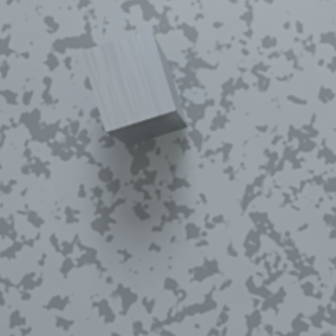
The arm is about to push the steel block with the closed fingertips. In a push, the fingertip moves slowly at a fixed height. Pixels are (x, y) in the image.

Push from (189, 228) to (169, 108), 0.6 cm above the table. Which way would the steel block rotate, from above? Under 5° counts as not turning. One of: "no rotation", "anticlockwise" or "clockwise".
anticlockwise
